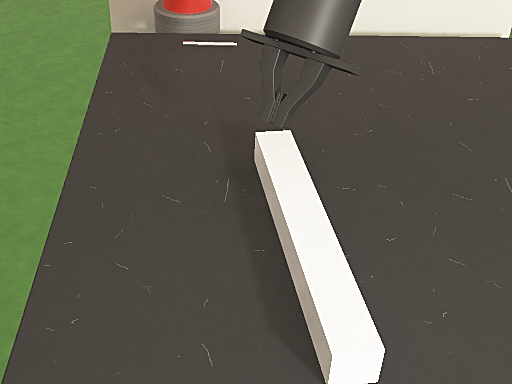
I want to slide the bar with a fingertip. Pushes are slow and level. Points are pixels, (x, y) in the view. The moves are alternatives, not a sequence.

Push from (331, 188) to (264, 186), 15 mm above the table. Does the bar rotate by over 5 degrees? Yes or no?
Yes

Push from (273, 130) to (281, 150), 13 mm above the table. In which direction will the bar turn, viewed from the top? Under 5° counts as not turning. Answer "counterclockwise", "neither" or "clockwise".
neither
